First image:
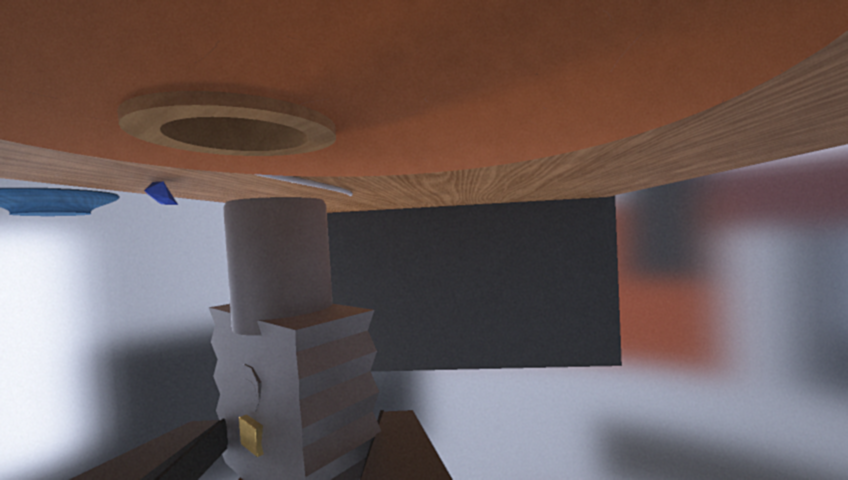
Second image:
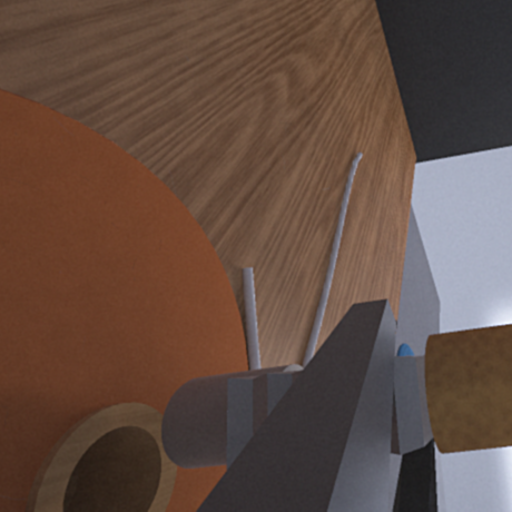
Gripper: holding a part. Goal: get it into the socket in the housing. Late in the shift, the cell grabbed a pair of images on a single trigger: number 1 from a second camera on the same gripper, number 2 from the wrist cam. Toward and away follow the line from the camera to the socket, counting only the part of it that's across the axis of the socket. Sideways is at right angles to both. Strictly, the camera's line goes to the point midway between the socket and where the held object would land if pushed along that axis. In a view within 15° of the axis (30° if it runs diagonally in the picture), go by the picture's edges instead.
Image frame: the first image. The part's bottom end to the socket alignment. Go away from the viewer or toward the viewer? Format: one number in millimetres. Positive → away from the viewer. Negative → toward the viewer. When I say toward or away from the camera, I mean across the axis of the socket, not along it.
-12
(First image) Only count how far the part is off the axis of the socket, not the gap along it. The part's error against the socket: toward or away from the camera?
Away
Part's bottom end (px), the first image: (276, 201)
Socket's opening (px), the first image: (240, 136)
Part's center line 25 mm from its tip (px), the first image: (284, 314)
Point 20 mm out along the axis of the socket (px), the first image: (247, 246)
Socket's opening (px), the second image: (118, 483)
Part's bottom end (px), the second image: (193, 421)
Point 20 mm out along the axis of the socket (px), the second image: (200, 475)
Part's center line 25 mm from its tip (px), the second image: (288, 409)
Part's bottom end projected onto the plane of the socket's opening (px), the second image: (154, 426)
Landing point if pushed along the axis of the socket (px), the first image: (273, 152)
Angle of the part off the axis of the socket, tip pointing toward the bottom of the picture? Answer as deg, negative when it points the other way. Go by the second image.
0
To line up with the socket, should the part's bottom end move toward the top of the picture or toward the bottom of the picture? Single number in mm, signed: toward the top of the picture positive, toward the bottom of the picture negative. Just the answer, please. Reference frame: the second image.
-12
